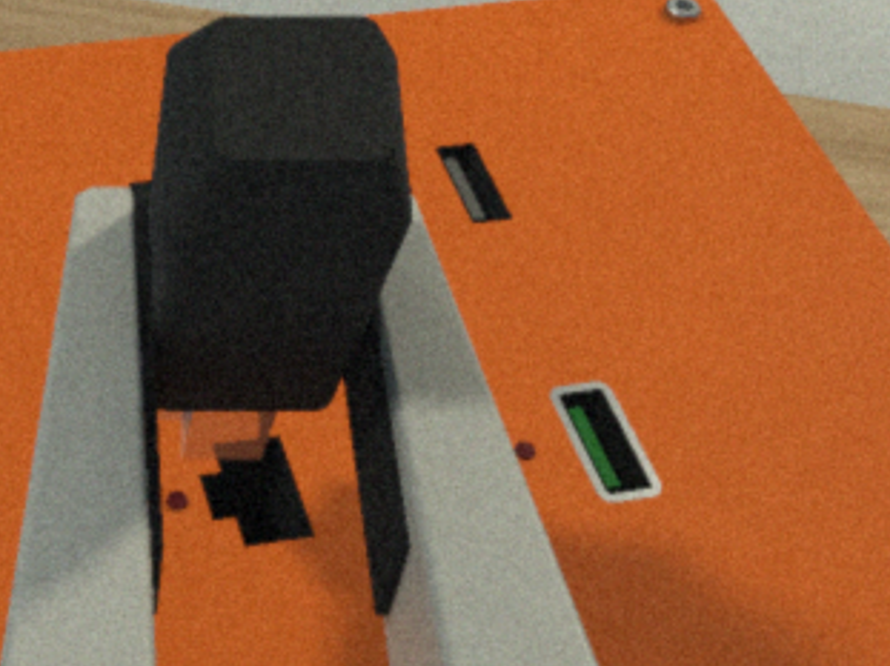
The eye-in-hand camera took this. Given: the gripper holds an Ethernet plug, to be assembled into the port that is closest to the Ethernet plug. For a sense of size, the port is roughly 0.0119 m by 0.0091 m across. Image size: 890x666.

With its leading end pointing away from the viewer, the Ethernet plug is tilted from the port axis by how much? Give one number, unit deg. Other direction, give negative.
+18

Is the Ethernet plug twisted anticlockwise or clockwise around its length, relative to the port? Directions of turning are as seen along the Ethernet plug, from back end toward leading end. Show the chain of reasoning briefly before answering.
Across its leading end, its midline runs from (167, 393) to (269, 394)
Matched to the port, that would run from (168, 403) to (268, 385)
So it's rolled about 11° clockwise
So: Clockwise

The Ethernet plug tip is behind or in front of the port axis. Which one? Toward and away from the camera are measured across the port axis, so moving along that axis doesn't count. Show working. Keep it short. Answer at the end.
Leading end at (218, 394), port at (262, 489)
Gap along the axis ≈ 19.9 mm
Pushed straight in, it lands at (195, 523)
Its miss has a component of 48.0 px toward the viewer
Scale that way ≈ 8.74 px/mm
Offset = 48.0 / 8.74 = 5.5 mm
So: In front
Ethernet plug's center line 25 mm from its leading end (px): (248, 278)
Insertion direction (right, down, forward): [-0.04, 0.70, 0.72]
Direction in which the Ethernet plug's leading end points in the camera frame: [0.00, 0.44, 0.90]
